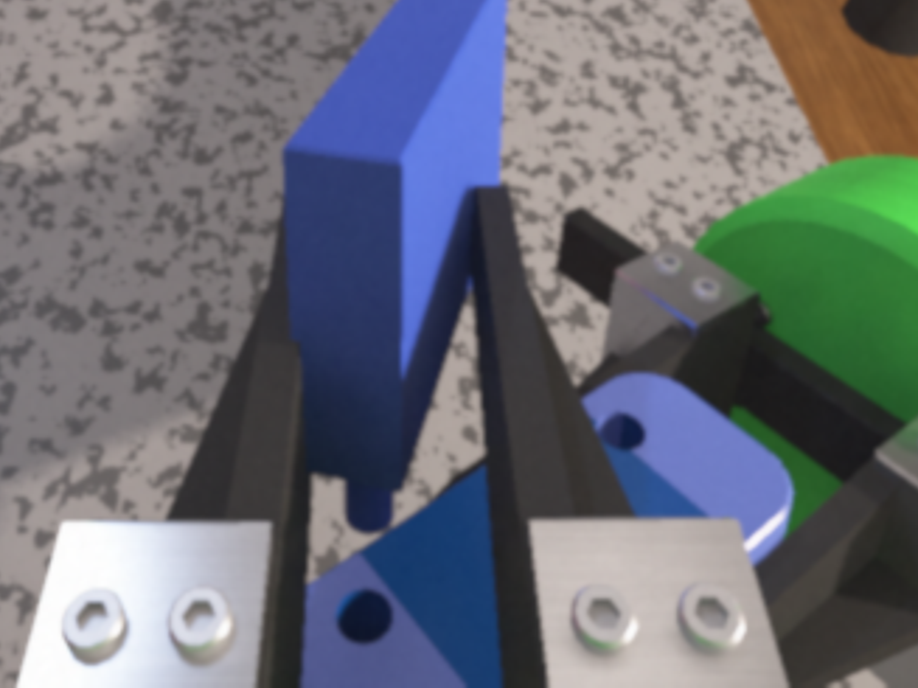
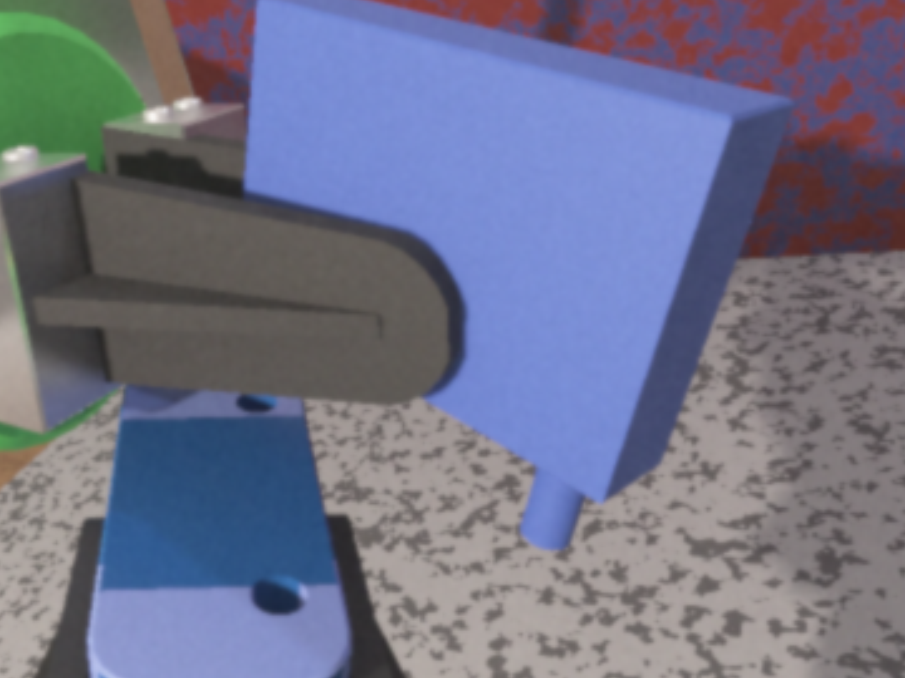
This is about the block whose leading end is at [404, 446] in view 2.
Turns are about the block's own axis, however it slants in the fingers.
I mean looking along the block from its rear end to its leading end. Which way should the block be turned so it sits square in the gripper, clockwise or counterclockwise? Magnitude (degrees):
counterclockwise, 16°
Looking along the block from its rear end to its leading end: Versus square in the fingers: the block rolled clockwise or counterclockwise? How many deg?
clockwise, 16°
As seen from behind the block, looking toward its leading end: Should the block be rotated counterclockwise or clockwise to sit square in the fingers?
counterclockwise
